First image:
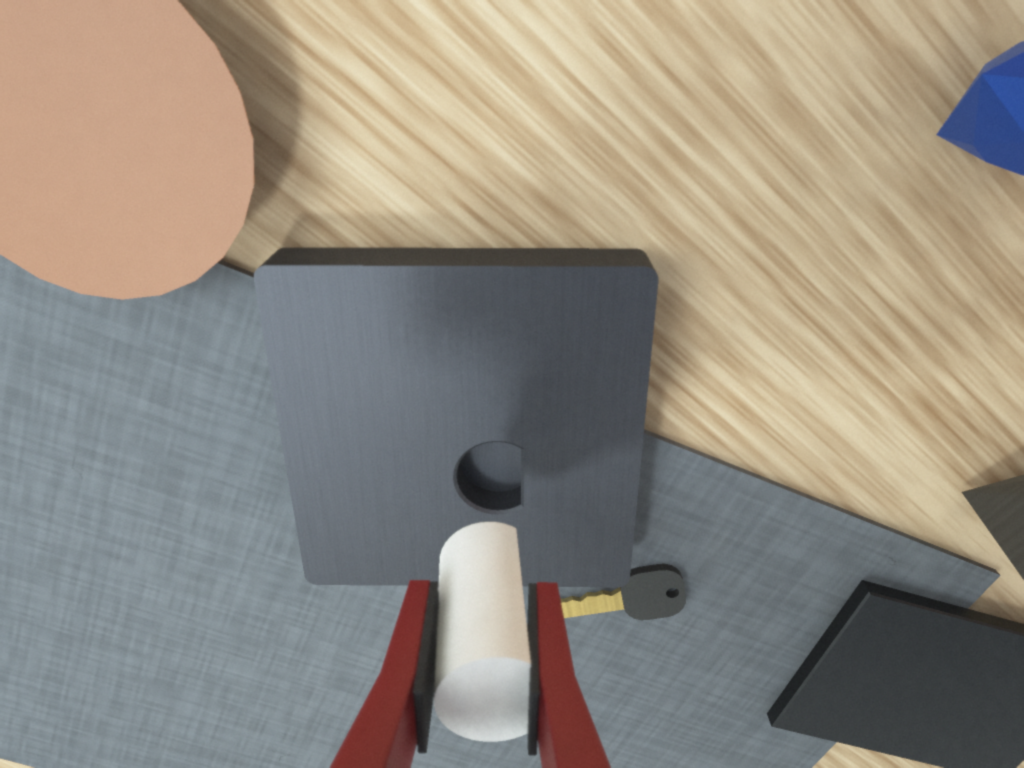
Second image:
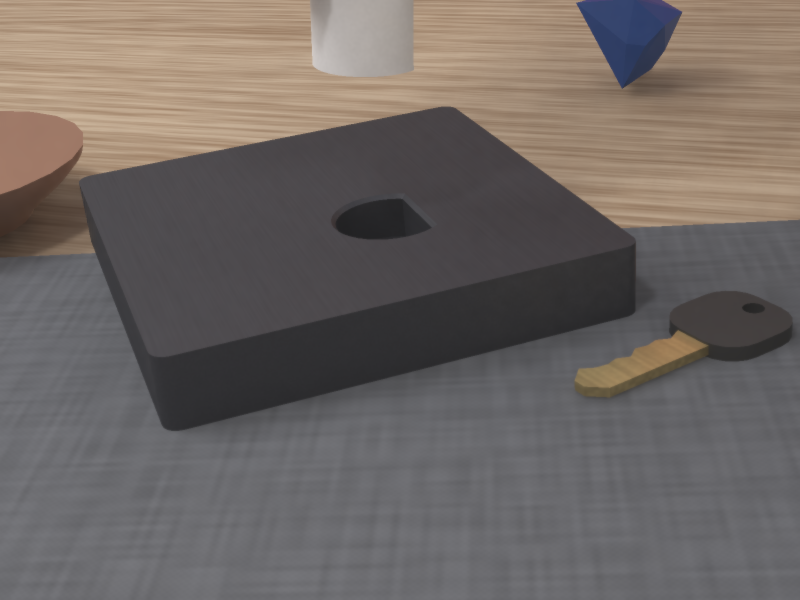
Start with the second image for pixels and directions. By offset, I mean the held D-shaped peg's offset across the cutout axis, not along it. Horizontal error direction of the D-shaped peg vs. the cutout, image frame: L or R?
L
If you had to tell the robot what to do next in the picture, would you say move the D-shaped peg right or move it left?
I'd say move it right.
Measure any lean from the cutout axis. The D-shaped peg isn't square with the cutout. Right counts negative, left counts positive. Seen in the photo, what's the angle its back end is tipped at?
-4°
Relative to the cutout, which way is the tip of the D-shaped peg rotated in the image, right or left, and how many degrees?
Left, 4 degrees
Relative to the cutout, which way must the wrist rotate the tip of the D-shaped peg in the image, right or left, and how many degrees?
Right, 4 degrees
